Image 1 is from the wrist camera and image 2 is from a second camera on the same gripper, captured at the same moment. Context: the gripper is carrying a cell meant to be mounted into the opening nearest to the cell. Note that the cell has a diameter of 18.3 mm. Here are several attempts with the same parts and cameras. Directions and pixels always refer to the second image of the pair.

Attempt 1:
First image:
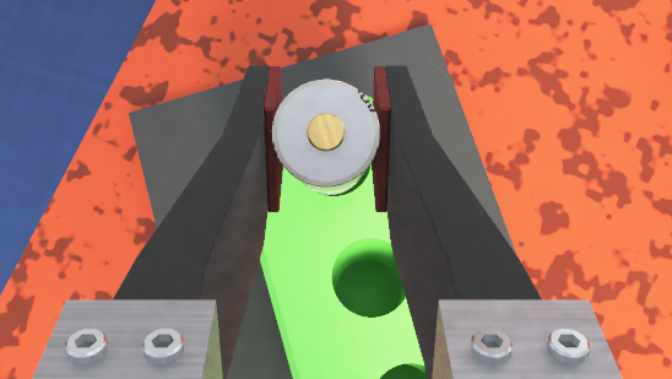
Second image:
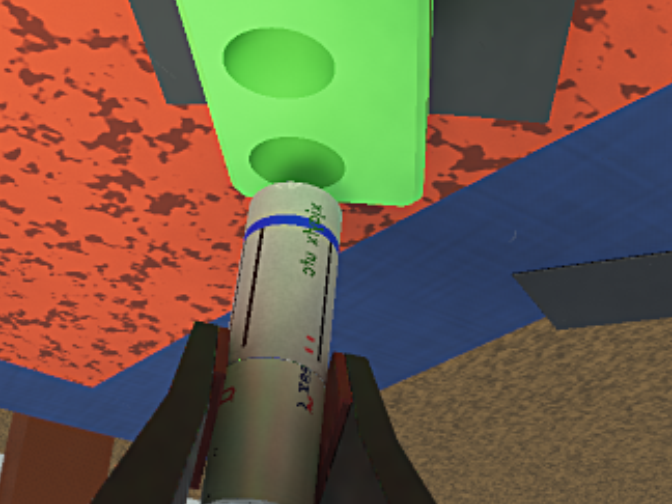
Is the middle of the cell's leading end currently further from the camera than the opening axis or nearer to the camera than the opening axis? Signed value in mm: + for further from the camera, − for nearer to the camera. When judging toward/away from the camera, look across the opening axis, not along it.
-2.7
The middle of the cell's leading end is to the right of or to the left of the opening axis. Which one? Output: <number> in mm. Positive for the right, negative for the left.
1.1
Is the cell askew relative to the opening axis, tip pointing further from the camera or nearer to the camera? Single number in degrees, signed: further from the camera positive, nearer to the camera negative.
11
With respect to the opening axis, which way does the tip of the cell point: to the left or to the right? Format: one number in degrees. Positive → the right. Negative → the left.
0
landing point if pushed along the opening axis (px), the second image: (303, 158)
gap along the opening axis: 12.8 mm

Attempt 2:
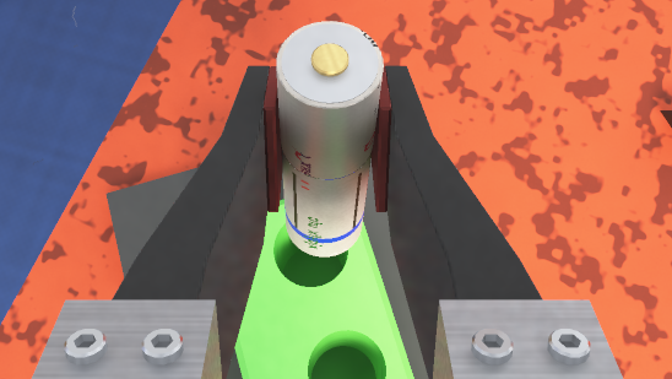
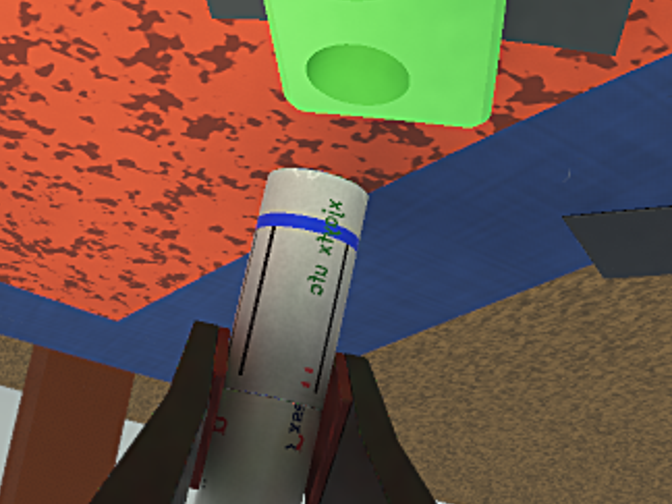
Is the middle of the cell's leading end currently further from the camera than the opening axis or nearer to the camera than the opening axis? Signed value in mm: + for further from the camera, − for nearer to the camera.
1.2
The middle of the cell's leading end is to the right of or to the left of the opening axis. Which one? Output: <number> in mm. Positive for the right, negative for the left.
-3.8
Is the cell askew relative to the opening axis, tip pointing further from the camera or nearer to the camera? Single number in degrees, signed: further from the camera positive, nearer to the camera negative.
-11
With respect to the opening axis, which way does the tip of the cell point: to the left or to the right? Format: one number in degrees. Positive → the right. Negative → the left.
3
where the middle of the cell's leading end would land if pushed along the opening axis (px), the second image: (337, 76)
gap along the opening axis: 24.4 mm
